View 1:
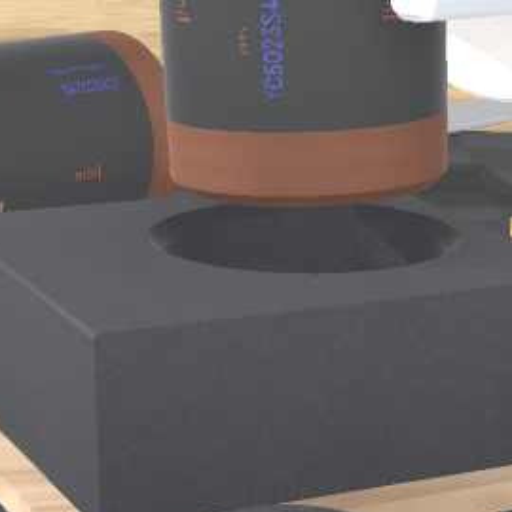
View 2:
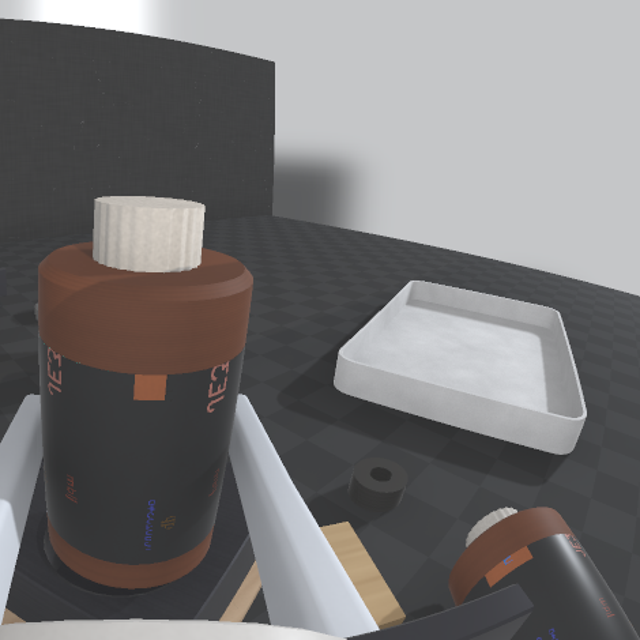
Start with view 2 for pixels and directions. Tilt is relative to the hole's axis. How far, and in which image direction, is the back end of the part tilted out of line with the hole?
3° to the right
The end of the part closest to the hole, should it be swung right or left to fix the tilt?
It should be swung right.
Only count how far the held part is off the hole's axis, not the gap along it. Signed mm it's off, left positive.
-2.8 mm
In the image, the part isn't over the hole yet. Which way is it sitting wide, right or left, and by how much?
Right, 2.8 mm
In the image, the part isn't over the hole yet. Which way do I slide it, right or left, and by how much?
Left, 2.8 mm
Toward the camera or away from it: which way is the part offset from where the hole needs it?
Toward
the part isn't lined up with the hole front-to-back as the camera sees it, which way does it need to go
back, away from the camera
